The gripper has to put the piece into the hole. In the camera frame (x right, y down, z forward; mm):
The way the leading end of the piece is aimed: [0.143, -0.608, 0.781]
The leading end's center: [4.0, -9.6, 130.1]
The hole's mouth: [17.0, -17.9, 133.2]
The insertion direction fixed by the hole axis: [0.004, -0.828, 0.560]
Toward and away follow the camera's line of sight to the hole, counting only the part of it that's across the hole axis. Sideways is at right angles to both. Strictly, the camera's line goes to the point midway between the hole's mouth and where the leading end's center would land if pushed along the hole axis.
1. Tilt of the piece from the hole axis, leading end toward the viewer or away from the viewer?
away
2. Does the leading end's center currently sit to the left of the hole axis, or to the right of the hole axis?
left
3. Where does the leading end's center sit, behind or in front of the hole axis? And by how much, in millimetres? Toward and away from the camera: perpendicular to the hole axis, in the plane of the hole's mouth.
behind, 1 mm
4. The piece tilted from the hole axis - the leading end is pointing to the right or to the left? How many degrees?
right, 6°
